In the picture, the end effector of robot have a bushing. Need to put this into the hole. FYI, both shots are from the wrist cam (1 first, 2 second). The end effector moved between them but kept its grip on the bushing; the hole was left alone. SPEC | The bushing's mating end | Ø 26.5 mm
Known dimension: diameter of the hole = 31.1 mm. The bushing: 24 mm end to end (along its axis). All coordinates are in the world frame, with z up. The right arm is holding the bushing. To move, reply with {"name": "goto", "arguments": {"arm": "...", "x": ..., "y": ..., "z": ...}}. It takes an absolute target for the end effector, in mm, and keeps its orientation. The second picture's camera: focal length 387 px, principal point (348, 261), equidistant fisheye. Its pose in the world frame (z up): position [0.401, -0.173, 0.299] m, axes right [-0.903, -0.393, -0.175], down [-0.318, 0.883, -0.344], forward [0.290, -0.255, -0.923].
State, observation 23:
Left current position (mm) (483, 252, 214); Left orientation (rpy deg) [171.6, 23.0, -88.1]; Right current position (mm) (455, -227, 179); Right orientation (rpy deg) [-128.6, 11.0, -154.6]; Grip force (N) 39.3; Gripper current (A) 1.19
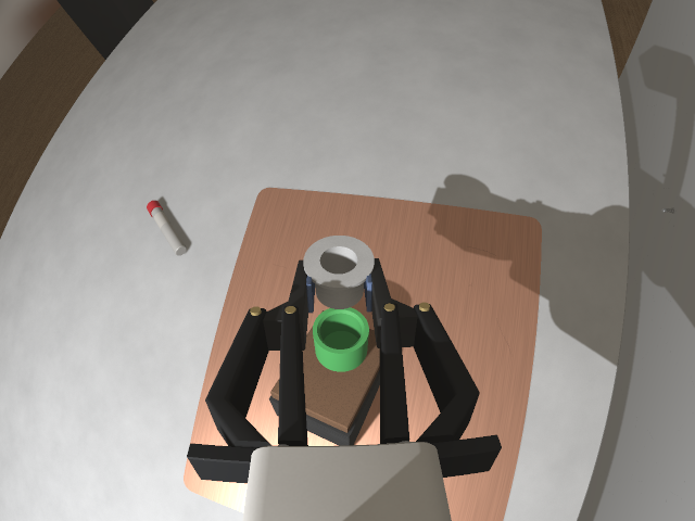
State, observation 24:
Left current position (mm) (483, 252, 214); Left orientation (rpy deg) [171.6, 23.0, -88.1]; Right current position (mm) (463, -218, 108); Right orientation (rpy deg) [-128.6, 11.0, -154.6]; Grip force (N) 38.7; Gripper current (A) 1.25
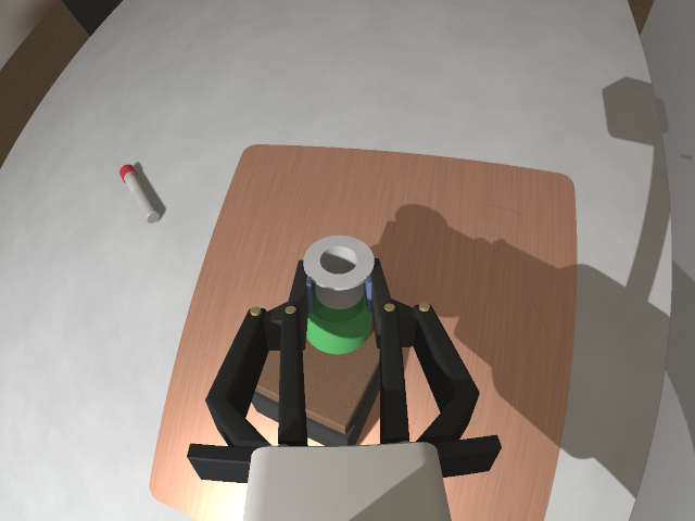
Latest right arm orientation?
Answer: [-128.6, 11.0, -154.6]

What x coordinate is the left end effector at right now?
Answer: 483

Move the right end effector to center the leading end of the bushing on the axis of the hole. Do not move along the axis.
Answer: {"name": "goto", "arguments": {"arm": "right", "x": 465, "y": -217, "z": 108}}
